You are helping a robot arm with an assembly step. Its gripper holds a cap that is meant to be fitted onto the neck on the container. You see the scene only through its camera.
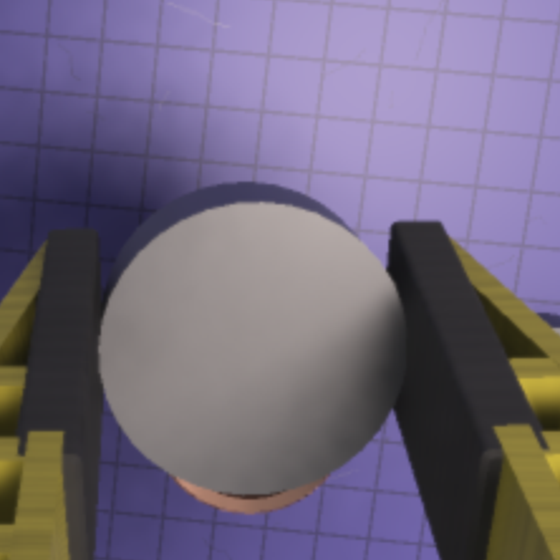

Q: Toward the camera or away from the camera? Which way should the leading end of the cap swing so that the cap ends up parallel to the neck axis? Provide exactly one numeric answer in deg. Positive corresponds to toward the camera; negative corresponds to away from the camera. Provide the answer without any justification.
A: -3.5
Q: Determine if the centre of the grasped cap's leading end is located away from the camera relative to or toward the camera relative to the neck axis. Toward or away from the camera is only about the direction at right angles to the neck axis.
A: toward
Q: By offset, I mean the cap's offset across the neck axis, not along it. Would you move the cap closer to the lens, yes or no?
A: No
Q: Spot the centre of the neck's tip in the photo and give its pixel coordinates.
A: (250, 423)
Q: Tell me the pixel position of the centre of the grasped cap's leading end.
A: (240, 319)
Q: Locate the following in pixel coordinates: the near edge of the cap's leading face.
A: (205, 186)
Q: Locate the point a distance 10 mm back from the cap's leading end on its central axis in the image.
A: (250, 346)
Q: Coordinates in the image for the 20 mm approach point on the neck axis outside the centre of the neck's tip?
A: (264, 481)
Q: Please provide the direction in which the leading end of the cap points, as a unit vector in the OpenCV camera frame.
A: [0.03, -0.25, 0.97]
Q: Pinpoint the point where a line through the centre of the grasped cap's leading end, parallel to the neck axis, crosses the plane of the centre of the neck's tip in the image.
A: (232, 291)
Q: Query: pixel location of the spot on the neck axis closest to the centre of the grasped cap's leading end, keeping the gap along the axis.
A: (260, 464)
